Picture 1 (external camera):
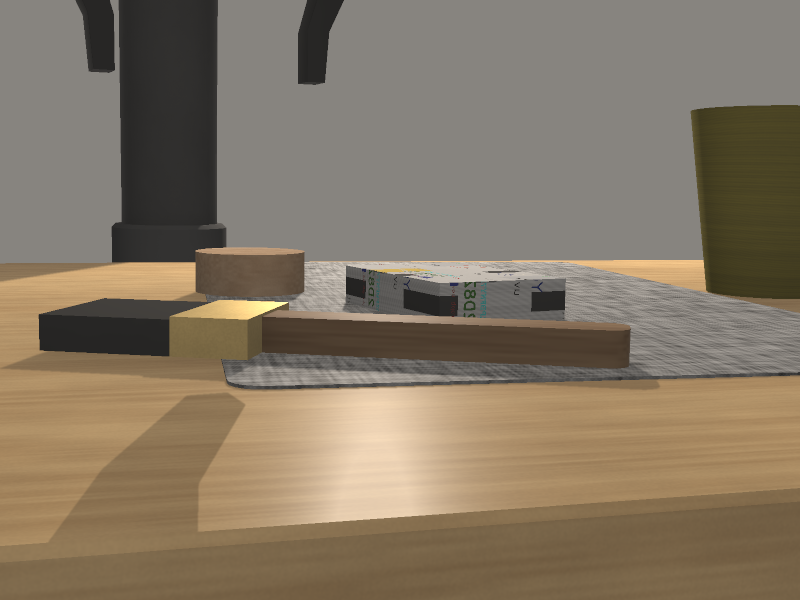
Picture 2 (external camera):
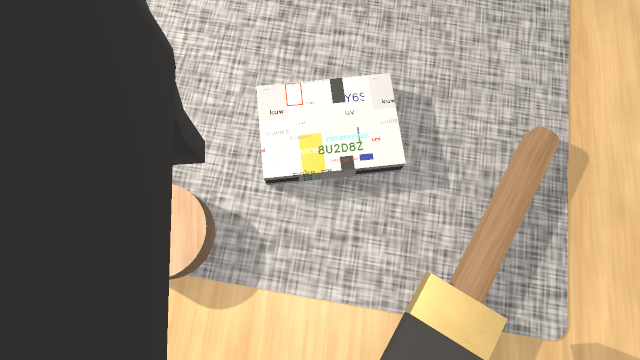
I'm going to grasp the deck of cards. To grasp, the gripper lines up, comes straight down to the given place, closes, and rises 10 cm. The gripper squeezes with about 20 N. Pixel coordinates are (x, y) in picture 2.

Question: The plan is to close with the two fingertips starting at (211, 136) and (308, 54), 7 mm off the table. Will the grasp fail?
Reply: Yes
